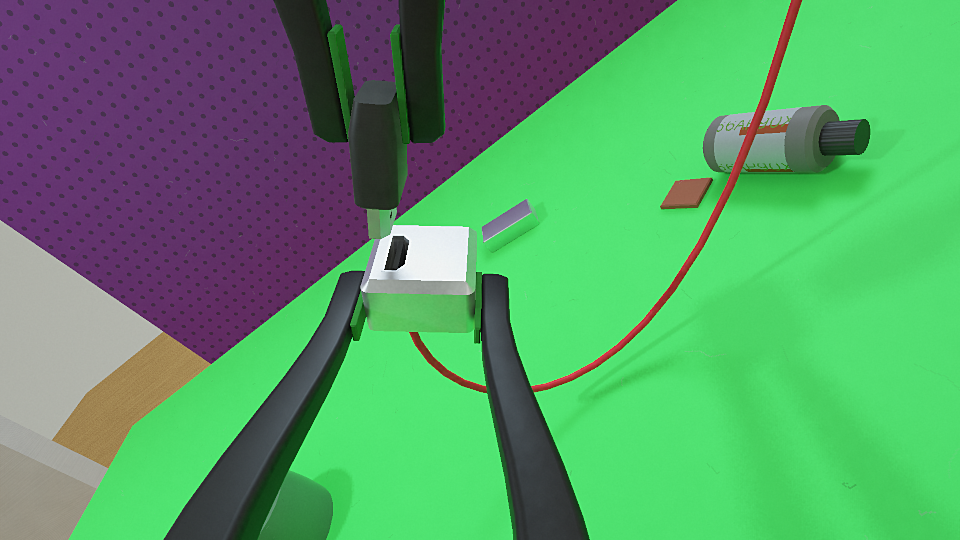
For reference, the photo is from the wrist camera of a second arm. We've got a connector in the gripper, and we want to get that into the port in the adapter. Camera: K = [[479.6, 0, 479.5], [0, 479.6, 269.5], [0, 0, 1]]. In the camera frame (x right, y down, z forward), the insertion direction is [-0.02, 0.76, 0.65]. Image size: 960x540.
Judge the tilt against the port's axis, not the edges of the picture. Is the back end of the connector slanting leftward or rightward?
It slants rightward.
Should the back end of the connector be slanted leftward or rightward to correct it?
It should be slanted leftward.
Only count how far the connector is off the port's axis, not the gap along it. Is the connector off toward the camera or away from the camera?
toward the camera
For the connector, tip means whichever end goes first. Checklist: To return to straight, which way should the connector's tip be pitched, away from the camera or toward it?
The tip should be pitched 2° away from the camera.
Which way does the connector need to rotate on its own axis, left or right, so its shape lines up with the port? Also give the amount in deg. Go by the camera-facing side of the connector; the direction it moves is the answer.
0°
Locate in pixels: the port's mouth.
[397, 252]
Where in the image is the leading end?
[384, 223]
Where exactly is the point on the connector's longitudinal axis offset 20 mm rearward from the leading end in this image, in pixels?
[380, 143]
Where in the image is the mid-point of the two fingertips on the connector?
[381, 138]
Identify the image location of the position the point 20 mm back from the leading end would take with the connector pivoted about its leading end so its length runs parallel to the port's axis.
[373, 145]
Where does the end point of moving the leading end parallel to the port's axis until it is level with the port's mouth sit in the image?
[389, 260]
